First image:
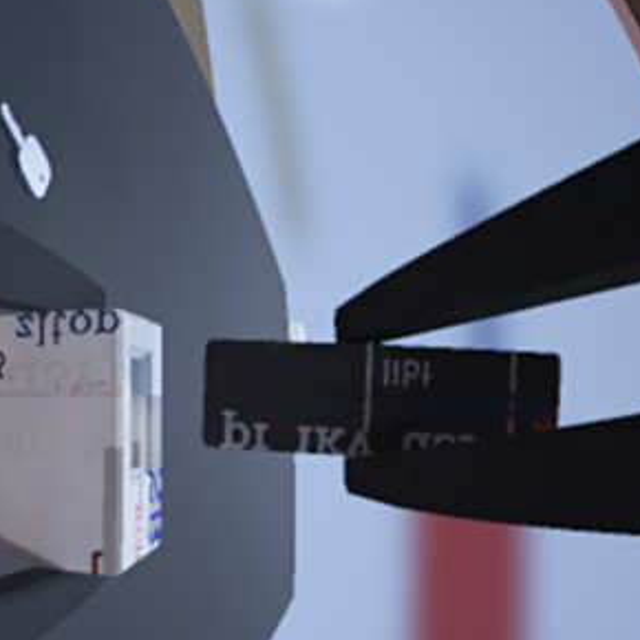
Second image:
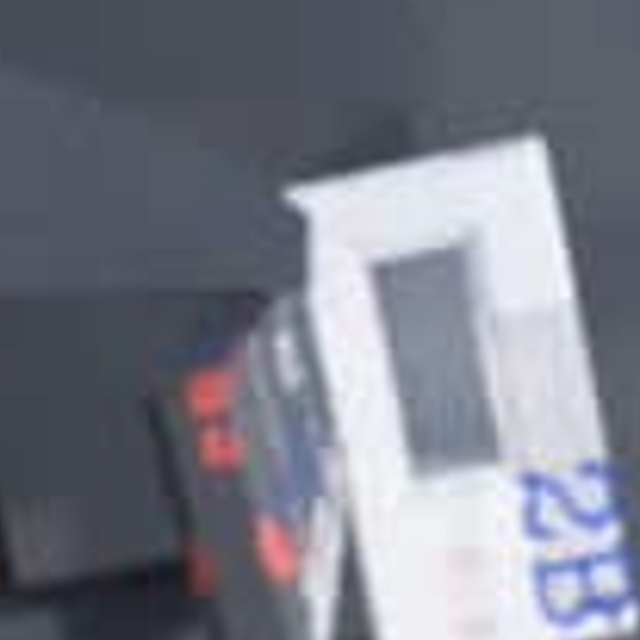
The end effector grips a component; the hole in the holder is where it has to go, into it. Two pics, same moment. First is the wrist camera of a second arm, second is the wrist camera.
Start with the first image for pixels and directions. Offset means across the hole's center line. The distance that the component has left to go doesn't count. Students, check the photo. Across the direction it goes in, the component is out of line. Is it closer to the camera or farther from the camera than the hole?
Closer
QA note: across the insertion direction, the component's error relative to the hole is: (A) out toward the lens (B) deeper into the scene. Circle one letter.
A
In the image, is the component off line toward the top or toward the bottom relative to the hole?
Toward the top
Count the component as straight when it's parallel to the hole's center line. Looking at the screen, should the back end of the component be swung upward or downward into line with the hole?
upward
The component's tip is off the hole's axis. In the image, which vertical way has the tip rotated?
Up
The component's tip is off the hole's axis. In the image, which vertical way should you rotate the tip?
Down
